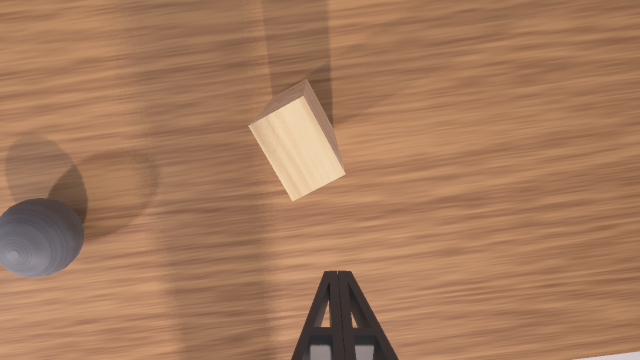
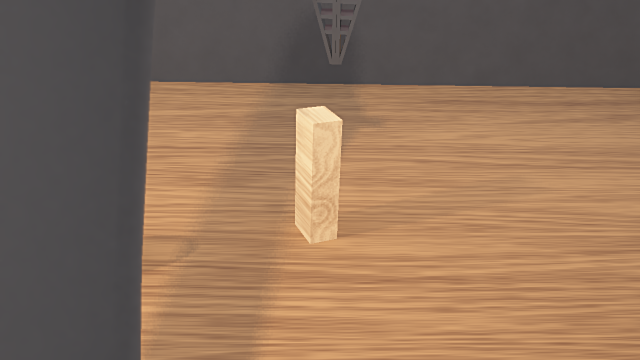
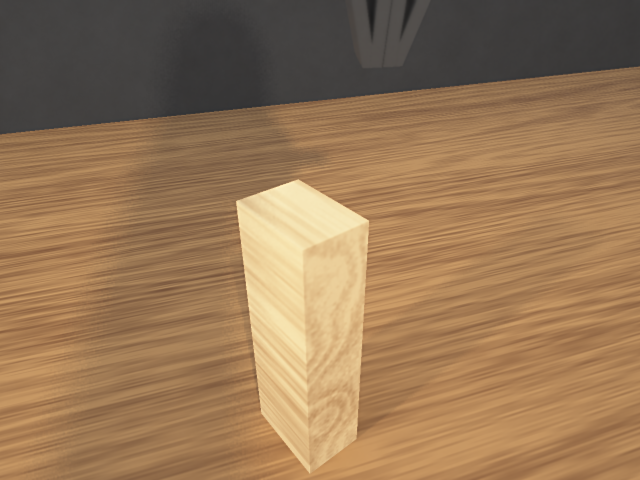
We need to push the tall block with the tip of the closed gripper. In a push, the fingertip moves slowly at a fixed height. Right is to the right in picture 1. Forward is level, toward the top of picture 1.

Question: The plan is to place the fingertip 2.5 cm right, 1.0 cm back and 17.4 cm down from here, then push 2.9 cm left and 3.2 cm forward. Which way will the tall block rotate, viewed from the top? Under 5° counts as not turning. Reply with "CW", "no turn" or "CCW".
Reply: no turn

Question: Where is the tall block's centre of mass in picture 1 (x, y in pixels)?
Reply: (301, 127)
